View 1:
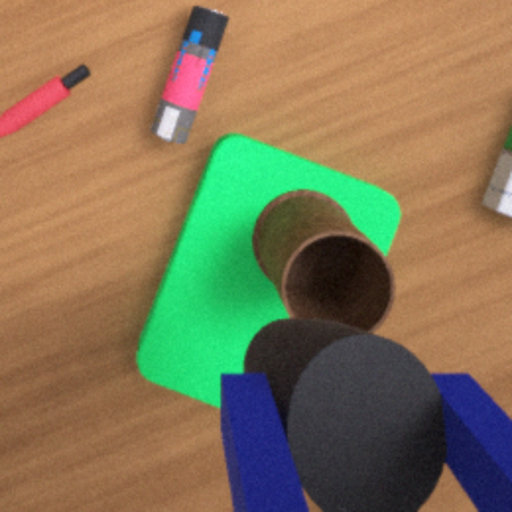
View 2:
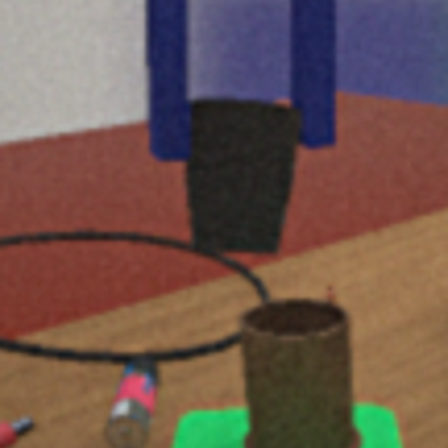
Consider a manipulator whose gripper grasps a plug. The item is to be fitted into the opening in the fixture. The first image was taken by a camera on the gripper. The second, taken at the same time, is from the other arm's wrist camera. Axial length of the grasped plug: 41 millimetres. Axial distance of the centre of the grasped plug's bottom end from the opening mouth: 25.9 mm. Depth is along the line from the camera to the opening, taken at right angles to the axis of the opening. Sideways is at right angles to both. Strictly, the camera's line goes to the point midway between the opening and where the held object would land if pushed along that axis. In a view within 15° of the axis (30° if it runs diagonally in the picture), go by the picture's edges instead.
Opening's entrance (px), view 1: [338, 287]
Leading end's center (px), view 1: [288, 369]
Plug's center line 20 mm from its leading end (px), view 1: [322, 394]
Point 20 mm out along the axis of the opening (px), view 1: [361, 318]
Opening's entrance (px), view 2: [294, 316]
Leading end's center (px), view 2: [235, 252]
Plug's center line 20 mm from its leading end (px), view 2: [238, 180]
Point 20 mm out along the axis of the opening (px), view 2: [291, 253]
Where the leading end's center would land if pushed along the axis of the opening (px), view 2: [241, 339]
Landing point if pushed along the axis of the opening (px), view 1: [269, 323]

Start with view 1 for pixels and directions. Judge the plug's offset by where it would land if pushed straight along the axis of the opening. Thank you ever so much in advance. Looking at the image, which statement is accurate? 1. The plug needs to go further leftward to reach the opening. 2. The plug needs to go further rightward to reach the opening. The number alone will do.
2

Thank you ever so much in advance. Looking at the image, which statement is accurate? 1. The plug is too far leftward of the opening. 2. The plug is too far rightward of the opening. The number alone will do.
1

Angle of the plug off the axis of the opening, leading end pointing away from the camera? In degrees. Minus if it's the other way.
7

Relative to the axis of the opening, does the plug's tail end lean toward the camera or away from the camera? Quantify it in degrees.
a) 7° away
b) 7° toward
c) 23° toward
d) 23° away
b

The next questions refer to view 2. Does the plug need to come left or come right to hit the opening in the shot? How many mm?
Right, 16.2 mm
